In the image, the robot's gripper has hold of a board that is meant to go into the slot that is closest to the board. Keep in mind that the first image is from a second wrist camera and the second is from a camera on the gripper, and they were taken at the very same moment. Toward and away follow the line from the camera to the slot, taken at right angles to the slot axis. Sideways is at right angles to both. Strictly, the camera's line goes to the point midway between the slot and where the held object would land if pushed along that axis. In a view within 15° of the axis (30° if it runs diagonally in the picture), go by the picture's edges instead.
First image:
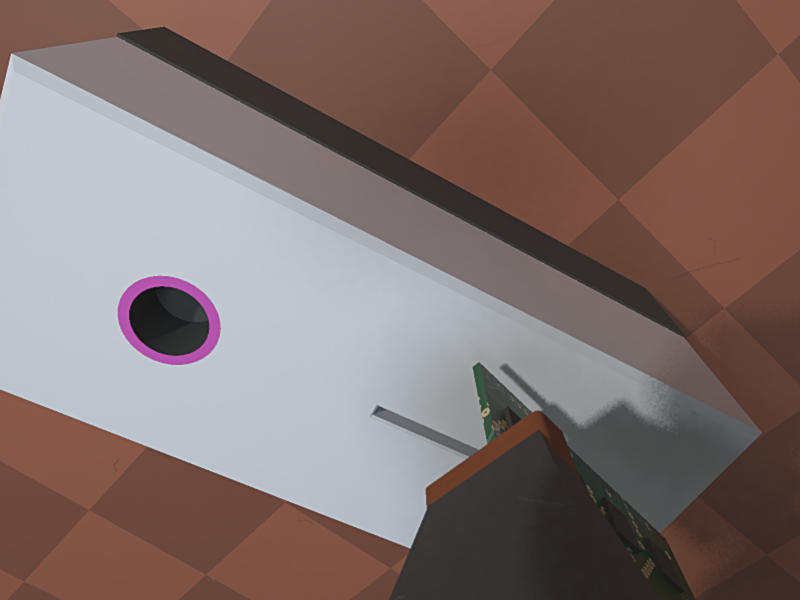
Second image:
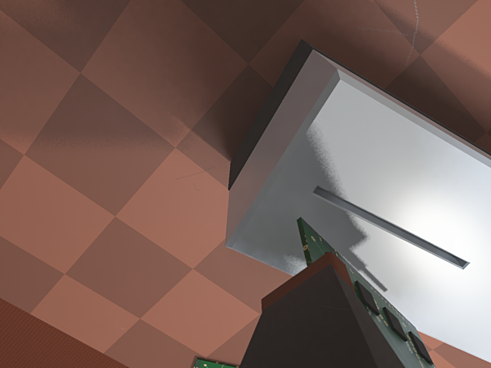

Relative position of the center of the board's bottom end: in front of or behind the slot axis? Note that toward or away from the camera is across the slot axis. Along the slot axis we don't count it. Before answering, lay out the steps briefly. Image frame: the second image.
The second image: leading end at (360, 277), slot at (394, 229)
The first image: leading end at (576, 459), slot at (501, 466)
Let g be the gap along the axis, d the offset away from the second image's camera, and s the offset to the right in the second image
s ≈ -16.5 mm
In the second image it looks 8.0 mm out along the axis: 0.63 g + 0.77 d + 0.08 s = 8.0
In the first image it looks 1.2 mm out along the axis: 0.68 g - 0.7 d + 0.21 s = 1.2
Solving: g = 10.5 mm, d = 3.5 mm
Final answer: Behind
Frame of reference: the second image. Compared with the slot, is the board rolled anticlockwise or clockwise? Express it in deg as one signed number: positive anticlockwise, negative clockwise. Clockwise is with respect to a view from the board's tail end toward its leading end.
-18
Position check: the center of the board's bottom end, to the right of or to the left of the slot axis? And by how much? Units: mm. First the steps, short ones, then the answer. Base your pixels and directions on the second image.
Leading end at (360, 277), slot at (394, 229)
Gap along the axis ≈ 10.4 mm
Pushed straight in, it lands at (352, 257)
Its miss has a component of 50.3 px to the left
Scale that way ≈ 3.04 px/mm
Offset = 50.3 / 3.04 = 16.5 mm
Final answer: 16.5 mm left
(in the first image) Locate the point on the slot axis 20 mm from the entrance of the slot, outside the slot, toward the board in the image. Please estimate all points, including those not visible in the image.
(516, 538)
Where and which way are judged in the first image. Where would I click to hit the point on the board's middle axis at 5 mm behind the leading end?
(583, 477)
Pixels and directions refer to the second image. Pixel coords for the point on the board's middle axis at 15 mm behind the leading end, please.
(374, 312)
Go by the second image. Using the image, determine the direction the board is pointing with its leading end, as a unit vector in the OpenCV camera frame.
[0.00, -0.45, 0.89]
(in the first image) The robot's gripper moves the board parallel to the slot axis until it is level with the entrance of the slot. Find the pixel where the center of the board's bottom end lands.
(564, 425)
